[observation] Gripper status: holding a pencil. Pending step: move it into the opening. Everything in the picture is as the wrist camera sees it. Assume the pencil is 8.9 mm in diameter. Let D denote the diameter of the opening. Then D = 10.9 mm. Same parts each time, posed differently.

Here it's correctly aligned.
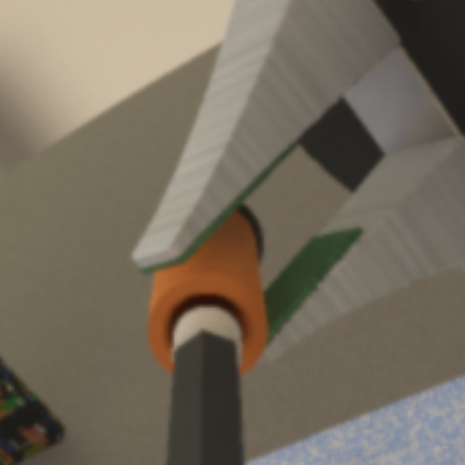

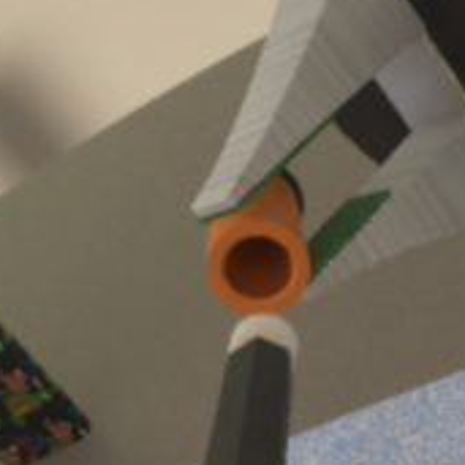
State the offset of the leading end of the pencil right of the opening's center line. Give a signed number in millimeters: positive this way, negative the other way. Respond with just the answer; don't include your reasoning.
+0.3
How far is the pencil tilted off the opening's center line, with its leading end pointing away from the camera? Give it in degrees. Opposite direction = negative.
+1
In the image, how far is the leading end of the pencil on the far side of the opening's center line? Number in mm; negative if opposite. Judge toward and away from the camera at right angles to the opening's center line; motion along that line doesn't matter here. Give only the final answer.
+1.6

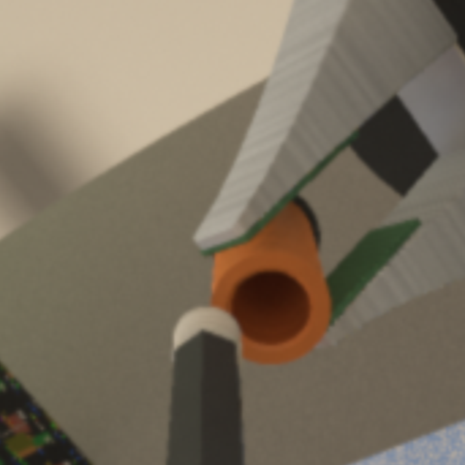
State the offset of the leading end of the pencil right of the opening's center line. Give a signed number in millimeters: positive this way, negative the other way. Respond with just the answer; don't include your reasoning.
-8.5
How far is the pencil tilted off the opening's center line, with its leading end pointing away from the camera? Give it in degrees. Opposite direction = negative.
-3
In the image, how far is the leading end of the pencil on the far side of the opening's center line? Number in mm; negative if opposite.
+3.1
